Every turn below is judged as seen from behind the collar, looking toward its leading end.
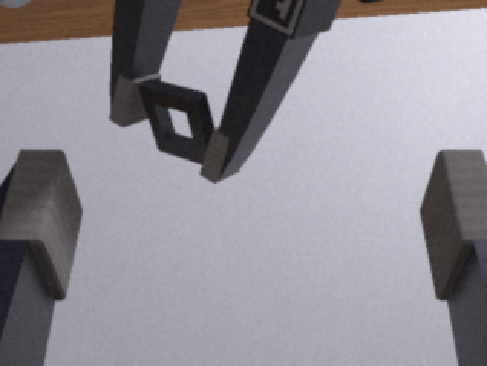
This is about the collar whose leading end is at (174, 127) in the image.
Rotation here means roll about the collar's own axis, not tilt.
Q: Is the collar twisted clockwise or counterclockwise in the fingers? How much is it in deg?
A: clockwise, 19 degrees
